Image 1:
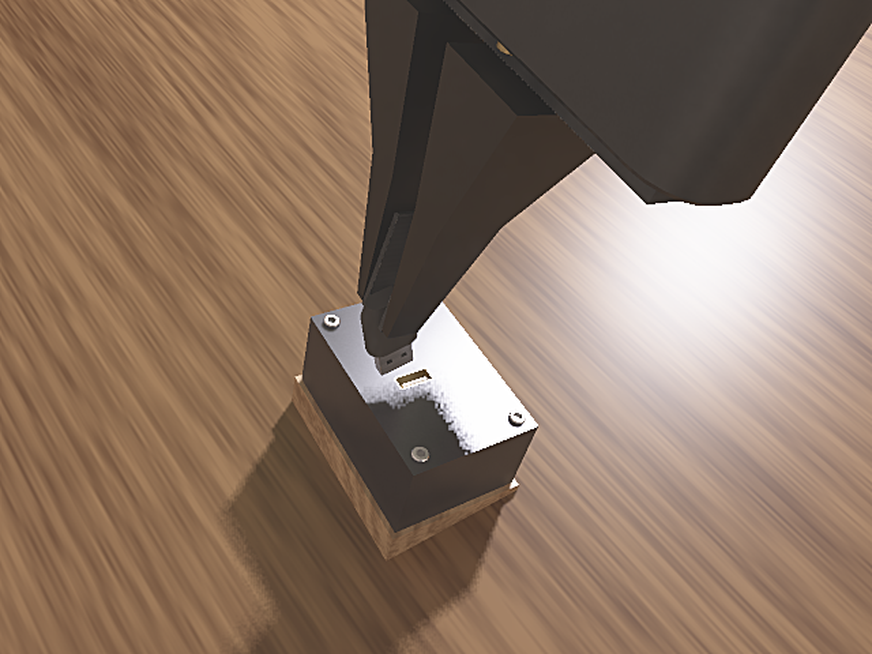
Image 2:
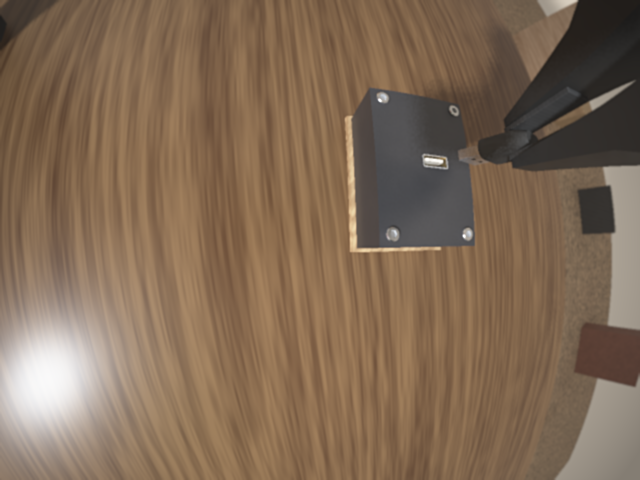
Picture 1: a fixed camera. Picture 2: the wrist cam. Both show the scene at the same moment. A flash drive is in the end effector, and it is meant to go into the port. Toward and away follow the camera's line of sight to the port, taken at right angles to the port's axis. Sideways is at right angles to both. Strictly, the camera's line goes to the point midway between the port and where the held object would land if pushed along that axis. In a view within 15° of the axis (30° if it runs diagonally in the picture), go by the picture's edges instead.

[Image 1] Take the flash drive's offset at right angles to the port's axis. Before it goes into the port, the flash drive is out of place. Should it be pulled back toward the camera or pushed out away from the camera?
Pushed out

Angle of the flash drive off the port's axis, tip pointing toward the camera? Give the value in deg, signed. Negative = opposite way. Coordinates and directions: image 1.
-8.5

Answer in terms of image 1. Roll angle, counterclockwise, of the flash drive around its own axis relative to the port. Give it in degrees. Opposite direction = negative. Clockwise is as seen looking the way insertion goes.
-0.7
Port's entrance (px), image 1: (413,378)
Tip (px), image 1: (394,363)
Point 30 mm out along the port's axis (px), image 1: (431,317)
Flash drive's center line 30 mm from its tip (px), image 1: (387,305)
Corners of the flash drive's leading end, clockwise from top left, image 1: (375,366), (407,351), (413,360), (381,376)
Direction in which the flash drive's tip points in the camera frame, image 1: [0.04, 0.62, 0.78]
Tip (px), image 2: (466,158)
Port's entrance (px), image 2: (435,161)
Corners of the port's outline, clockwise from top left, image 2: (423,155), (445,158), (447,168), (424,165)
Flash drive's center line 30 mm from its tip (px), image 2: (525,143)
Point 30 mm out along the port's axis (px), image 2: (476,139)
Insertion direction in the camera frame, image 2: [-0.14, 0.01, 0.99]
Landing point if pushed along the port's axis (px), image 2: (452,164)
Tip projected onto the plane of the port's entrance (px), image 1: (388,385)

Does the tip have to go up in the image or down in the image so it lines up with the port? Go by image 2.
Up
